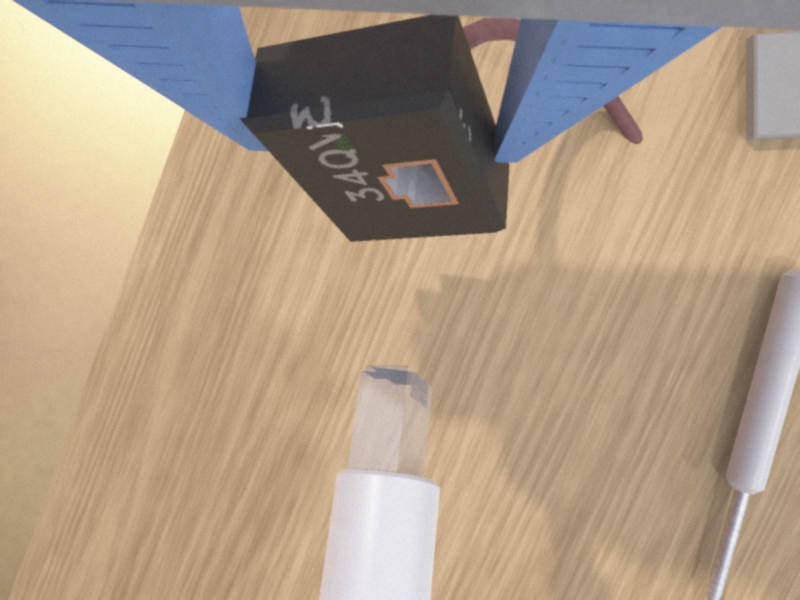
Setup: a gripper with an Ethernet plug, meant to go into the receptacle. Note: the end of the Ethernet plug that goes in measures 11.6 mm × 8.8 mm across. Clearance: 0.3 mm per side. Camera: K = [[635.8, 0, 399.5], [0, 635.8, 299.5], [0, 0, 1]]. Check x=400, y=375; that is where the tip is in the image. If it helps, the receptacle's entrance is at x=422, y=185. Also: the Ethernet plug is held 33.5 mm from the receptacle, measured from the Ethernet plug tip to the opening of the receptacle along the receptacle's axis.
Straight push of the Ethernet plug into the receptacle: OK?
Yes. It's lined up and straight, so push it straight in.
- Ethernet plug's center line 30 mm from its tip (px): x=376, y=591
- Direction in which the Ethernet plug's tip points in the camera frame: [0.11, -0.93, 0.35]
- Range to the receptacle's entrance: 11.0 cm
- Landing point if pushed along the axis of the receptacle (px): x=422, y=185
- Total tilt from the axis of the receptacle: 0°
